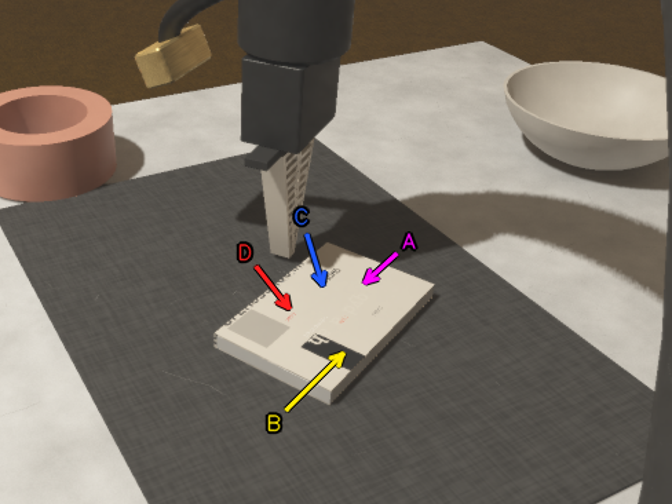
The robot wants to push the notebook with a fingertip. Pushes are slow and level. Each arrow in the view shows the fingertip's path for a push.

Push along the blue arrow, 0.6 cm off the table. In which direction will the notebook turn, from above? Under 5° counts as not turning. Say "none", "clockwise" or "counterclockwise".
clockwise
